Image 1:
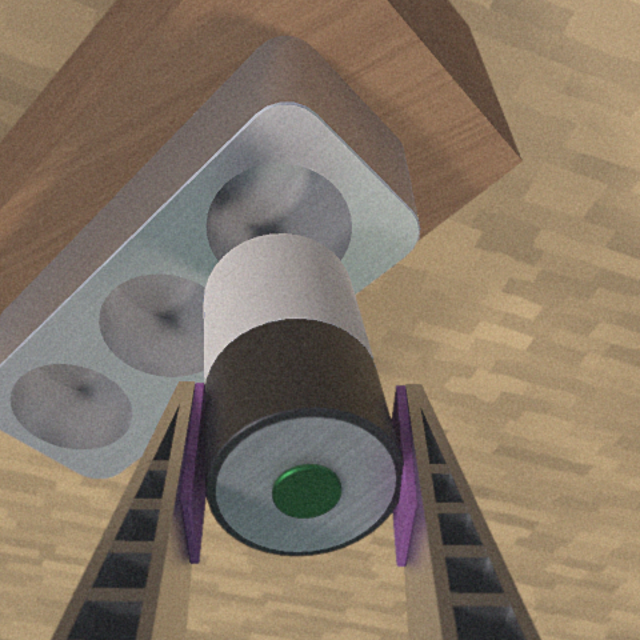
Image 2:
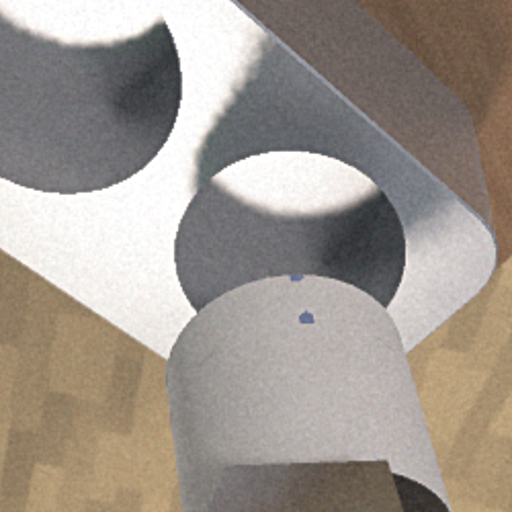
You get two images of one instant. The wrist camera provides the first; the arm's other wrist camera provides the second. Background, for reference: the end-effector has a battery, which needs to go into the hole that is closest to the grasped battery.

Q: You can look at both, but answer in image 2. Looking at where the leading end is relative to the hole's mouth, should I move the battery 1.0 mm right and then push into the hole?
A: Not yet. Swing the battery's tail end 8° left and 4° closer to the camera, pivoting on its leading end. Then make that move, and slide it straight in.
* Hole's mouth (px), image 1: x=279, y=230
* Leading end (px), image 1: x=278, y=302
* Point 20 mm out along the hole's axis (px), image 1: x=279, y=280
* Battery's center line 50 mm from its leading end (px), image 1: x=300, y=446
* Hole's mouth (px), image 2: x=290, y=259
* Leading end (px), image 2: x=284, y=370
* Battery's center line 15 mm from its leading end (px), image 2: x=301, y=448
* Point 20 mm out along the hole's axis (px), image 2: x=291, y=341
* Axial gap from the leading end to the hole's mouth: 26.7 mm
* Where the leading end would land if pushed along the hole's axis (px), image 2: x=283, y=259
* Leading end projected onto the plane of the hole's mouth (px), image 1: x=278, y=234
